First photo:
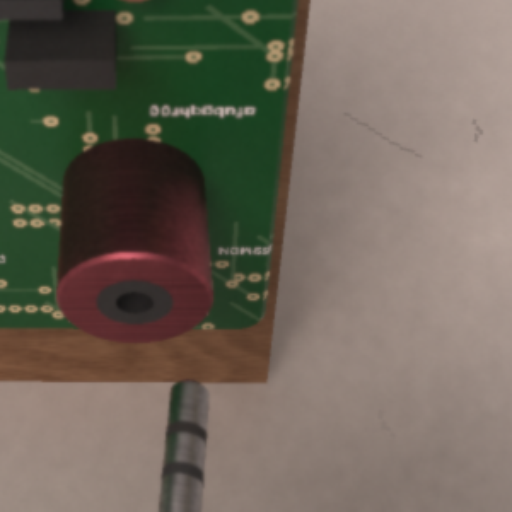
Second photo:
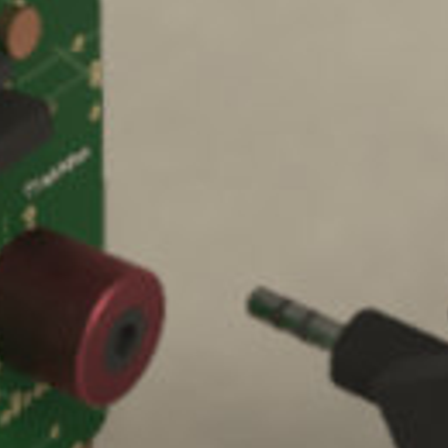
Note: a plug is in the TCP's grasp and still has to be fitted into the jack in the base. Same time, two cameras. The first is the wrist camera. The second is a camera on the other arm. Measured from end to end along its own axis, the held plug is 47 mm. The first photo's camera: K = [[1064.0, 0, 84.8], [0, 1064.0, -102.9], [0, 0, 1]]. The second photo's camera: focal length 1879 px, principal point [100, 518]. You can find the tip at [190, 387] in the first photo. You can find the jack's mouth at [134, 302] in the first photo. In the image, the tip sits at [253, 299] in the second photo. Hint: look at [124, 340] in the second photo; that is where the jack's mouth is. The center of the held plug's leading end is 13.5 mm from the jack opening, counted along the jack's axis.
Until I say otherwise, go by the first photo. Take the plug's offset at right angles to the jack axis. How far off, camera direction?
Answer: 8 mm too close to the camera.
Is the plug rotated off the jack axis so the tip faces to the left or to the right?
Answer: Right
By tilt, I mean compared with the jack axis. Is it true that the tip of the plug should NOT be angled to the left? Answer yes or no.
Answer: no
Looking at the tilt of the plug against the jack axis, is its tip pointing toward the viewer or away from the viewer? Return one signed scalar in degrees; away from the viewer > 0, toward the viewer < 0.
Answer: 3
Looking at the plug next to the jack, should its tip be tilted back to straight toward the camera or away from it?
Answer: Its tip should be tilted back toward the camera.
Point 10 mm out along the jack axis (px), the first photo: [135, 395]
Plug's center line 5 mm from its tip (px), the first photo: [185, 441]
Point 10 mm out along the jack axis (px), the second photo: [198, 372]
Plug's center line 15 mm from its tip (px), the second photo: [363, 351]
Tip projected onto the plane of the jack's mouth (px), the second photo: [151, 258]
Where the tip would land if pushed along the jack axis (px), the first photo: [183, 255]
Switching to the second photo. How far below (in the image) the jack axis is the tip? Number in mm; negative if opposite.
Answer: -9
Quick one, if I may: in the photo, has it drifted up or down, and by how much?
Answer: Up, 9 mm
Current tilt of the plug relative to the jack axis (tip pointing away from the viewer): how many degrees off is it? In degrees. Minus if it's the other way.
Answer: 8
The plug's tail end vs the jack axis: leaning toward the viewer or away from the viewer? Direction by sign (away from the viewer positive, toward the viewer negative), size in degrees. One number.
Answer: -8
